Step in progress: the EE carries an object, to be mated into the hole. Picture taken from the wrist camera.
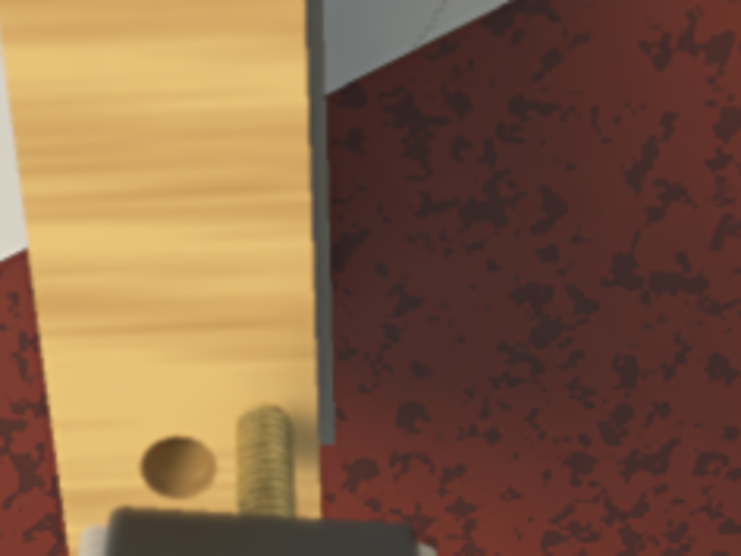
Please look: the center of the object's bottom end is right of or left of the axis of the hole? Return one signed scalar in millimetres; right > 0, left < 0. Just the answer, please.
5.8

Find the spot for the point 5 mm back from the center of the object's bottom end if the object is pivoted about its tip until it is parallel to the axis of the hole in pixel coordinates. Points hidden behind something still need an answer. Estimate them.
(264, 469)

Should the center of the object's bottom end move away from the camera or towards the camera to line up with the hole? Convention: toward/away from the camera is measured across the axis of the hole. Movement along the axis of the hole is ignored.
away

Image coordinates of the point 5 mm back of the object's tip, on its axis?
(264, 469)

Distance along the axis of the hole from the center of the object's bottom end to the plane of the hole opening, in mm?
0.2 mm

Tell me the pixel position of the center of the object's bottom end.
(263, 426)

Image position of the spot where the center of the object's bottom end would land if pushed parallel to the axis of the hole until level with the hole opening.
(263, 424)

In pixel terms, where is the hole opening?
(178, 468)

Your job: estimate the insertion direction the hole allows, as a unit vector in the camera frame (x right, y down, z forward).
[-0.01, -0.66, 0.75]
